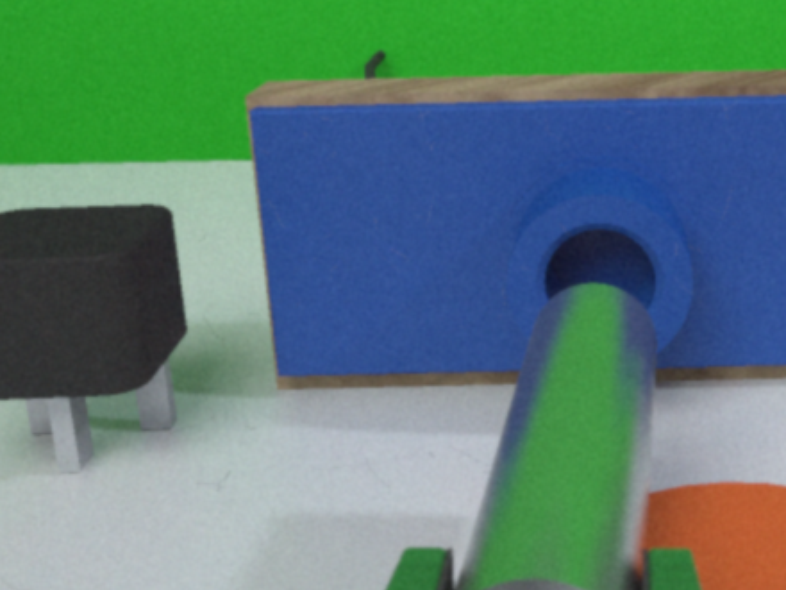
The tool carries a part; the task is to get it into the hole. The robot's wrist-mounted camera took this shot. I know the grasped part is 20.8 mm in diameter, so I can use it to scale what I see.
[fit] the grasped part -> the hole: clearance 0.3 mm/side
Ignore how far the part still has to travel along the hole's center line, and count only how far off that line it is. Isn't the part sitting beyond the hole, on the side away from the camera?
No
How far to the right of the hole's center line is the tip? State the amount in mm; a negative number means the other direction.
-0.4
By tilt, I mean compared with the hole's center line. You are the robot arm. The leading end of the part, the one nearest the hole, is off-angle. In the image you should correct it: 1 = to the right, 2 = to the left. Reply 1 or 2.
2
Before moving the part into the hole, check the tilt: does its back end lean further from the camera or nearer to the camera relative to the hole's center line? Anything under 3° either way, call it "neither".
neither
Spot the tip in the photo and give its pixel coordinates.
(594, 342)
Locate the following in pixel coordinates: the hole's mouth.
(599, 285)
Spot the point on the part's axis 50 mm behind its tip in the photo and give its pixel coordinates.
(569, 485)
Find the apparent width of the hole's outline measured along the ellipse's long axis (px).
112 px
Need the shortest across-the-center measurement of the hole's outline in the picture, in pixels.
106 px
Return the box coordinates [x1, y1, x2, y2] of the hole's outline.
[544, 231, 655, 337]
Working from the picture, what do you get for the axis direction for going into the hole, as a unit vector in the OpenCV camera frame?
[-0.01, -0.30, 0.95]
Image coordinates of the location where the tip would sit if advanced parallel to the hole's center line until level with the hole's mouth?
(598, 277)
